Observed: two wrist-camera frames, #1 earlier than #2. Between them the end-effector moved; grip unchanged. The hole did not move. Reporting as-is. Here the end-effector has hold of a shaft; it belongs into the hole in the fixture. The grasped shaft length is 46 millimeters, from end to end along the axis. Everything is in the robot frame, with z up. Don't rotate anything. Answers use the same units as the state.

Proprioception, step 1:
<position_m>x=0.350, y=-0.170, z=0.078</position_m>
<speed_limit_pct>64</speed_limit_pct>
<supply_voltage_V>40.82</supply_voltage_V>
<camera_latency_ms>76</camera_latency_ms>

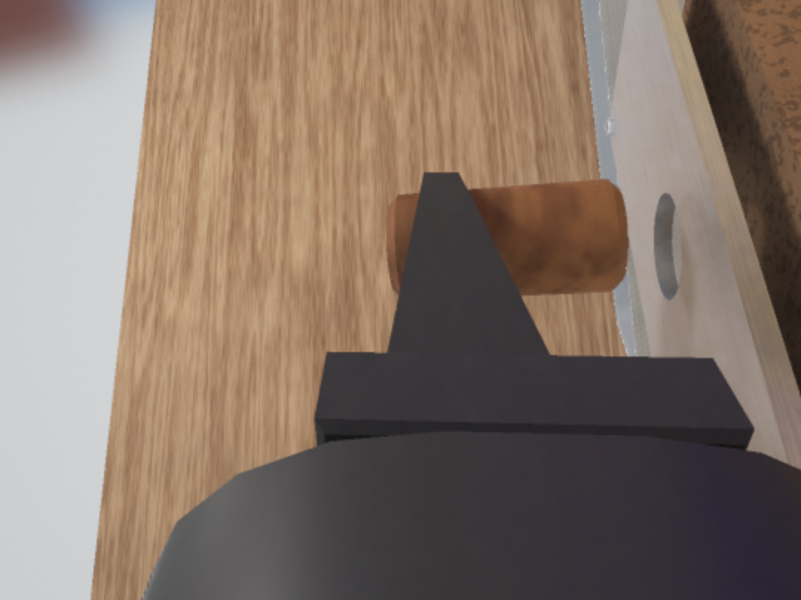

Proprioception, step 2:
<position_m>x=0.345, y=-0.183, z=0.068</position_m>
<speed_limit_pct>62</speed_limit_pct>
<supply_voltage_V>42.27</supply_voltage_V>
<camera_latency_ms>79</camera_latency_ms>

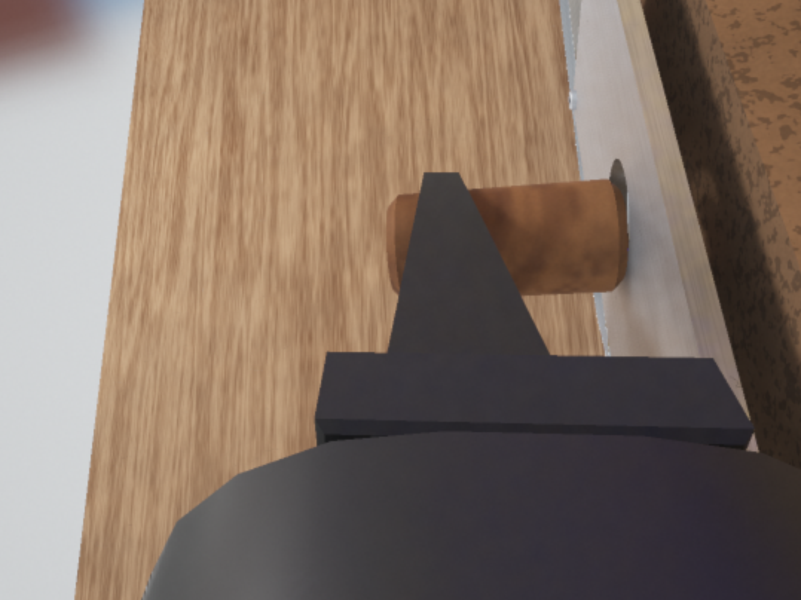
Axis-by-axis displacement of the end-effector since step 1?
x=-0.005, y=-0.013, z=-0.010
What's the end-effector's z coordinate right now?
0.068 m
